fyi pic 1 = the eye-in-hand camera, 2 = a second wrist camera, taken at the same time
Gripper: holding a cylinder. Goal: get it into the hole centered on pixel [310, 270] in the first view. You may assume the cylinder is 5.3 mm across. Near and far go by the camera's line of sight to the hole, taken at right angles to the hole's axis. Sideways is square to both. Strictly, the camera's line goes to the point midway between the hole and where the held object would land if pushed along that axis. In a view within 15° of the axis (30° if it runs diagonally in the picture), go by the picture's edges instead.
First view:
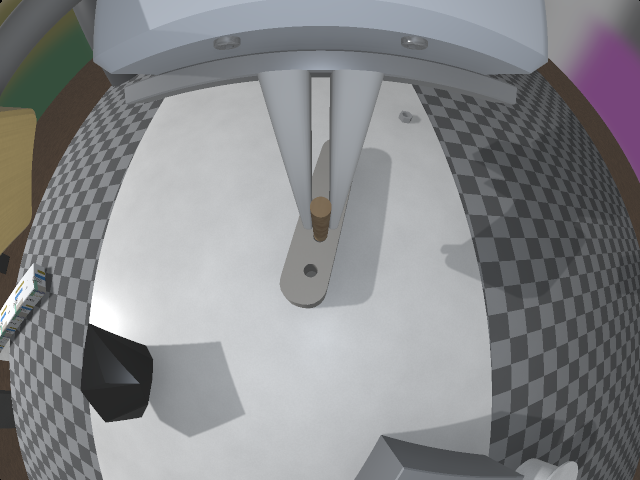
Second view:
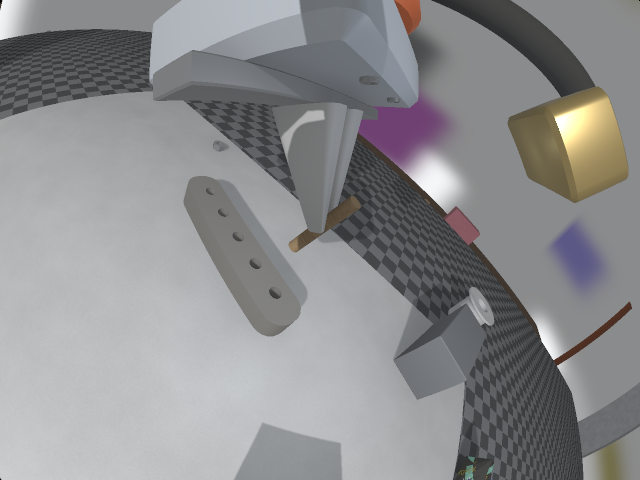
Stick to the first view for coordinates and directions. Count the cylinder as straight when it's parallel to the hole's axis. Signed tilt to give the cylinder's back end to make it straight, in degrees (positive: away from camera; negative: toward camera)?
+12.9°
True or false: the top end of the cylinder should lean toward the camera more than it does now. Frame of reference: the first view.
False
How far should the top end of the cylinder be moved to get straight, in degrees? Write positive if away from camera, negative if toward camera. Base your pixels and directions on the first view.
+12.9°
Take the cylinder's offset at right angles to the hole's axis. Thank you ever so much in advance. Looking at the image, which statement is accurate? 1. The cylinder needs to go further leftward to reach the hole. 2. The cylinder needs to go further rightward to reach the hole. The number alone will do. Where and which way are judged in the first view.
1
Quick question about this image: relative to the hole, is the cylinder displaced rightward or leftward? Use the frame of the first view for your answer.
It's displaced rightward.
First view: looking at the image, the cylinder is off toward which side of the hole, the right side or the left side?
the right side
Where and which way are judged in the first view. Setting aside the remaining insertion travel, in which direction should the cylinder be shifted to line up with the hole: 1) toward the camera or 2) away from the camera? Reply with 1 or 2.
1
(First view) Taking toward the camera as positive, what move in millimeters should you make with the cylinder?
7 mm
